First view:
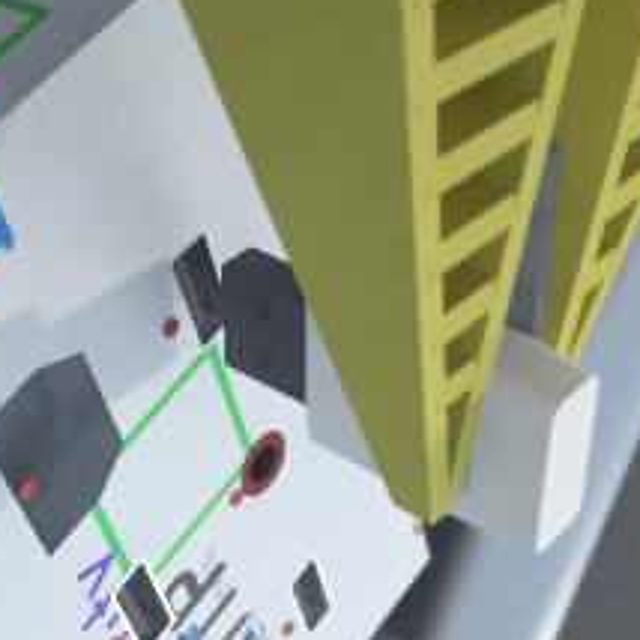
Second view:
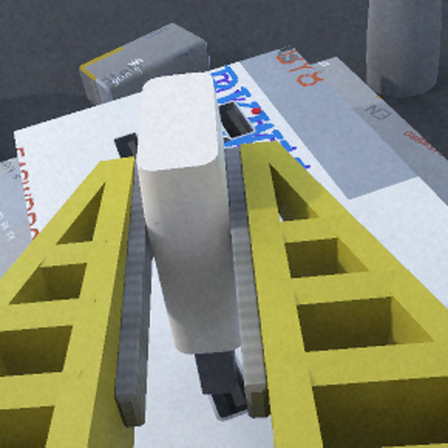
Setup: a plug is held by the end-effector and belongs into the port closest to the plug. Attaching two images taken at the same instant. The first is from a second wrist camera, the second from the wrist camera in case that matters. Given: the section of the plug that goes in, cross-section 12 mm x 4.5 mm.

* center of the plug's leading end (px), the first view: x=236, y=305
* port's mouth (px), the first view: x=202, y=291
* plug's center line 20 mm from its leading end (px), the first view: x=400, y=384
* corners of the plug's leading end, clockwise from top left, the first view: x=219, y=263, x=250, y=243, x=253, y=344, x=223, y=365
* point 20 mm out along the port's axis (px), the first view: x=365, y=360
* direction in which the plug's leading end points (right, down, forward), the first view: [-0.82, -0.42, 0.38]
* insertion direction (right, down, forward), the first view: [-0.84, -0.39, 0.37]
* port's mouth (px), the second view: x=222, y=375
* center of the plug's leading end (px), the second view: x=218, y=356
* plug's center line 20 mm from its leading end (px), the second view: x=199, y=248
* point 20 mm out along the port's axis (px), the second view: x=200, y=277
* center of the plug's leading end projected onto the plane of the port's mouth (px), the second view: x=222, y=375
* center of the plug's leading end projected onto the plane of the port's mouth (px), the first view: x=202, y=291

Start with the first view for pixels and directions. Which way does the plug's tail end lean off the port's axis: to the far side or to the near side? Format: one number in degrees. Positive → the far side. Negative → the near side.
-1

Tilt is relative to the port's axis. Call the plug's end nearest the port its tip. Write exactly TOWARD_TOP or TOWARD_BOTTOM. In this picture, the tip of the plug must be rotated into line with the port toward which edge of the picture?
TOWARD_BOTTOM

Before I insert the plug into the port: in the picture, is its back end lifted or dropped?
Dropped

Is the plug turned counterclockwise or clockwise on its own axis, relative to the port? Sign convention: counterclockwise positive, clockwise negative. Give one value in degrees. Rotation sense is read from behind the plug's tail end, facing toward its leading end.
-16

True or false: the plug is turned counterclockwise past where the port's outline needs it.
False
